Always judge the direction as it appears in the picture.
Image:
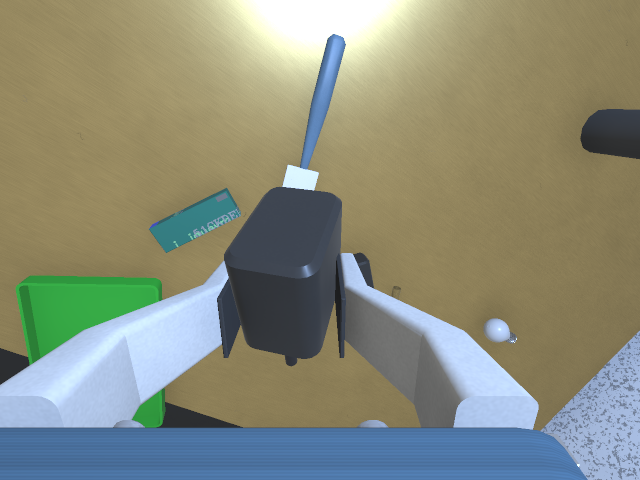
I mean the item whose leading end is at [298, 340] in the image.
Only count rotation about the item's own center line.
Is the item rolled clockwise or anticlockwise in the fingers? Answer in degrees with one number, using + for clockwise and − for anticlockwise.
14
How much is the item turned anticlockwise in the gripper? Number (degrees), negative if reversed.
-14
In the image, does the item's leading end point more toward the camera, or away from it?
away
